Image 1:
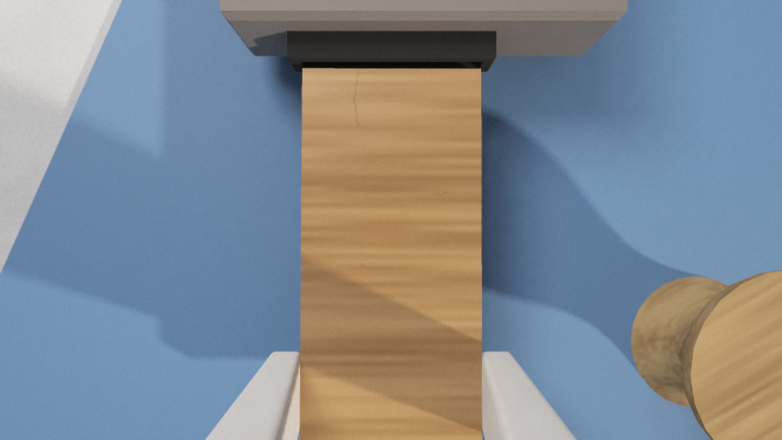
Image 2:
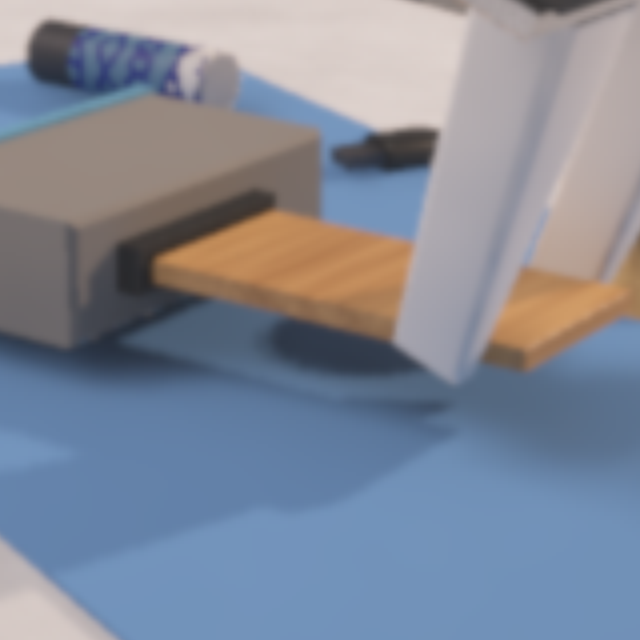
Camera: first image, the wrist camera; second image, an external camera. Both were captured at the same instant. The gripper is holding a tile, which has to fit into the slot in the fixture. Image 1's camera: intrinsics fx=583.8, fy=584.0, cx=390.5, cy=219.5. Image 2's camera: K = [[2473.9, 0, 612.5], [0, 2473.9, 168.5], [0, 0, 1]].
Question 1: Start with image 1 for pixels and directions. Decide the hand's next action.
It's lined up and straight, so slide it straight in.
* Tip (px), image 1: (391, 70)
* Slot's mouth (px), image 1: (391, 65)
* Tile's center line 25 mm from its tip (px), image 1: (391, 169)
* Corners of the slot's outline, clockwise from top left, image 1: (300, 62), (482, 62), (479, 69), (304, 69)
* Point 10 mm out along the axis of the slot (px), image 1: (391, 105)
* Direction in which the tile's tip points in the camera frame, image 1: [0.00, -1.00, 0.03]
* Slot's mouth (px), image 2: (210, 243)
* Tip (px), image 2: (215, 245)
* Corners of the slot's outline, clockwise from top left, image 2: (146, 257), (270, 207), (270, 231), (147, 282)
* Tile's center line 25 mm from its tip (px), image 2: (302, 265)
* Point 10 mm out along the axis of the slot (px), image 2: (245, 251)
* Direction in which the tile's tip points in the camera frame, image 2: [-0.87, -0.17, 0.47]
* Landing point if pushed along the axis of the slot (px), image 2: (210, 244)
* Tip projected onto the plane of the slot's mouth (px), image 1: (391, 65)
